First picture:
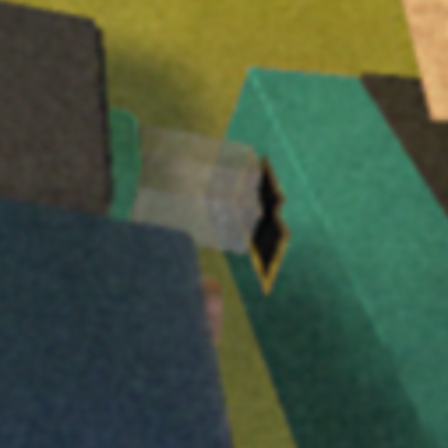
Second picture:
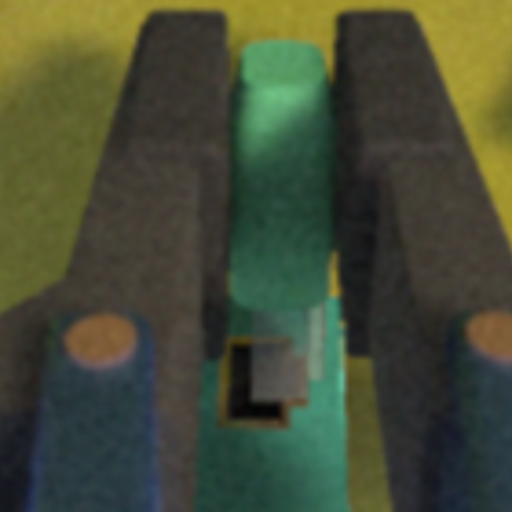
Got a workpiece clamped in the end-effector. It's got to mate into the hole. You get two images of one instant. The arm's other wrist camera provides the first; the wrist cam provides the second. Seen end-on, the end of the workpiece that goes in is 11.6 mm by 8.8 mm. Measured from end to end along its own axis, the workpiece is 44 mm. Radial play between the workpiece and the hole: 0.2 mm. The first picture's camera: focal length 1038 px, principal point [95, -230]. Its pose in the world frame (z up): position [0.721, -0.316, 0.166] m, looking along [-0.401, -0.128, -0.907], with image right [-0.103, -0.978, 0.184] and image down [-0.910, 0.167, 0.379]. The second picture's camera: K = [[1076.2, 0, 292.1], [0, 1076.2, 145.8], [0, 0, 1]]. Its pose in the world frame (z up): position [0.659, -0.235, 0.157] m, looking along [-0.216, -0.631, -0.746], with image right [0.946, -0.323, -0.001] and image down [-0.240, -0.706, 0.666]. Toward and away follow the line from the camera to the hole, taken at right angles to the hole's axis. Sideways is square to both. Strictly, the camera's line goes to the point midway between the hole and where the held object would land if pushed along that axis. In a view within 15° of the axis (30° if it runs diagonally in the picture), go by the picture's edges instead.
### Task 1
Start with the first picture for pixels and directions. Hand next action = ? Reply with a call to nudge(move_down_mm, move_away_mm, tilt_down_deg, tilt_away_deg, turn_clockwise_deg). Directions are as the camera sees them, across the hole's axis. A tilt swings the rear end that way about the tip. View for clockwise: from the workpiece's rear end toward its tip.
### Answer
nudge(2.4, 1.8, 6, -7, 2)
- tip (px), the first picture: [246, 196]
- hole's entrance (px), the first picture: [258, 218]
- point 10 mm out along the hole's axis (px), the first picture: [183, 214]
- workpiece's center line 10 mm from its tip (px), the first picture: [167, 182]
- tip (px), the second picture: [278, 367]
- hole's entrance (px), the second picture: [255, 381]
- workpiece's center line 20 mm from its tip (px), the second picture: [280, 242]
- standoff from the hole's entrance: 2.5 mm
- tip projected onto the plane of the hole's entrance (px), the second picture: [278, 379]
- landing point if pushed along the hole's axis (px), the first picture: [265, 197]
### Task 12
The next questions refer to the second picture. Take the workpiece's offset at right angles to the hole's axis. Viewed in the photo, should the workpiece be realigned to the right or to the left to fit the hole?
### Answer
Left
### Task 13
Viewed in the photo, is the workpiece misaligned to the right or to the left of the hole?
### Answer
Right
